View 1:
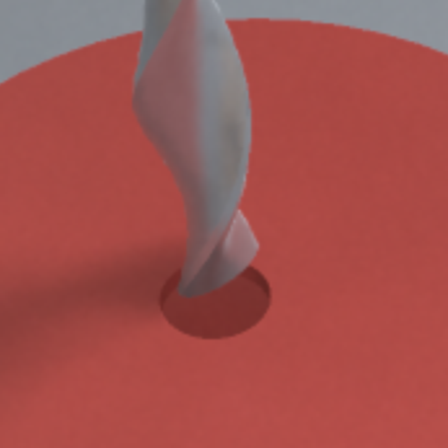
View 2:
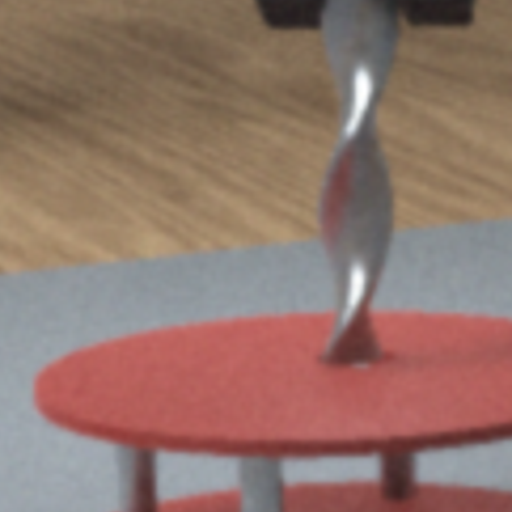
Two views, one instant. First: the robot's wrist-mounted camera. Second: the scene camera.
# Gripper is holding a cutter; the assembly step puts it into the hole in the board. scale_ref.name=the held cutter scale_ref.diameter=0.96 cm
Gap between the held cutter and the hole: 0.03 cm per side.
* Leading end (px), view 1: (218, 266)
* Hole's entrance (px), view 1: (215, 297)
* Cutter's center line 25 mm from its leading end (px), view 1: (181, 43)
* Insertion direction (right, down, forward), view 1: [0.00, 0.72, 0.69]
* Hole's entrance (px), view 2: (356, 357)
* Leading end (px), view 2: (351, 360)
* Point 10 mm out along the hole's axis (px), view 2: (353, 279)
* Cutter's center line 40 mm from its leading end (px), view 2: (360, 43)
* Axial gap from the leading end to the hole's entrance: 0.4 mm
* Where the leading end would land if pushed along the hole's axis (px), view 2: (351, 363)
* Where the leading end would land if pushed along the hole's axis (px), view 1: (218, 269)

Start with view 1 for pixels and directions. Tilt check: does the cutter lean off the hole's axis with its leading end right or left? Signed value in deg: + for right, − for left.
3.4

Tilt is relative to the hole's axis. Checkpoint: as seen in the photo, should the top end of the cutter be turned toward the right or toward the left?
right

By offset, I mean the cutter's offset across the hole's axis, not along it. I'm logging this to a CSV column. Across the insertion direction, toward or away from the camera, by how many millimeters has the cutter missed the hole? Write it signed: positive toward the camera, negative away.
-3.5

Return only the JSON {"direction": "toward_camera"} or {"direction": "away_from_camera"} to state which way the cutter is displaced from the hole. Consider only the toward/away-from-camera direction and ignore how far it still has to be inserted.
{"direction": "away_from_camera"}

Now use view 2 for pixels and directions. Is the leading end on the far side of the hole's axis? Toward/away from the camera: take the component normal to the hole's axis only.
No
